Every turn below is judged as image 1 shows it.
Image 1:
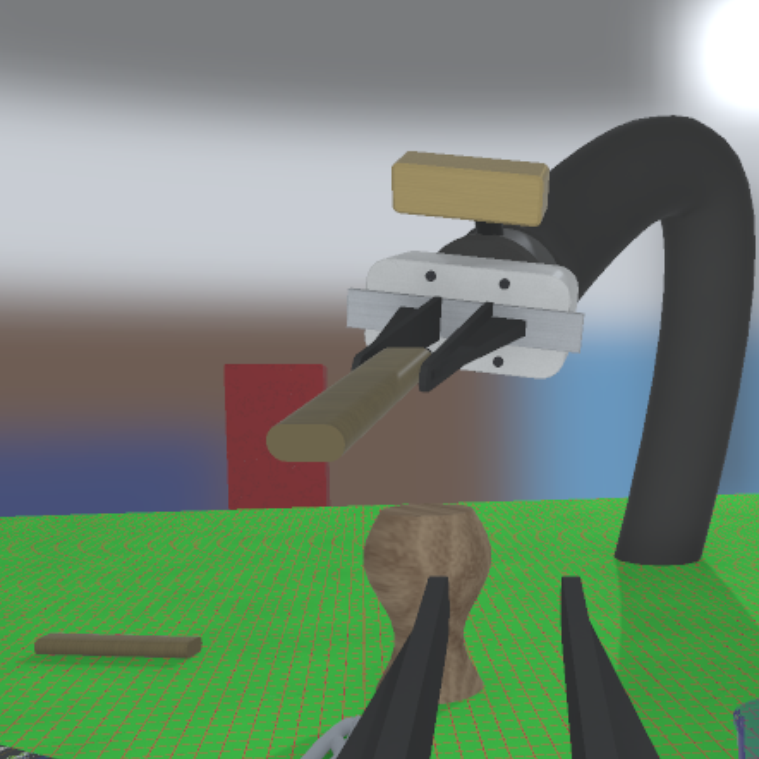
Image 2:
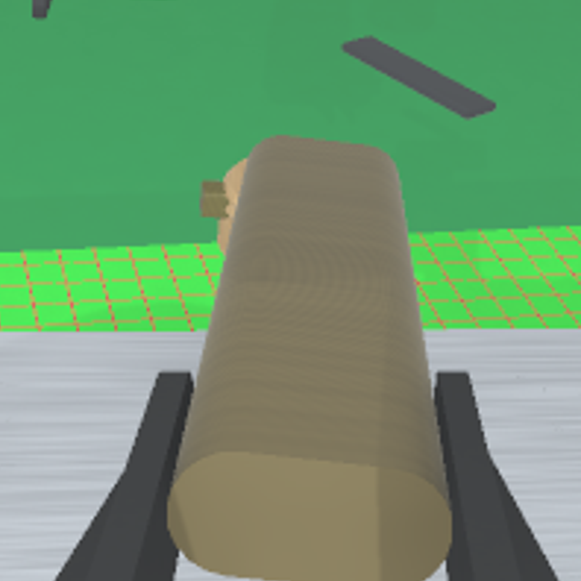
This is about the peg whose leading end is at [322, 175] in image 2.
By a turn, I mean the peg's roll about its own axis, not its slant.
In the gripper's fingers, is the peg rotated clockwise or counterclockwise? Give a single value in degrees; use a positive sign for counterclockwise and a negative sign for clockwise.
+7
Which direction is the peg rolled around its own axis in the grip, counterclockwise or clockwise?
counterclockwise
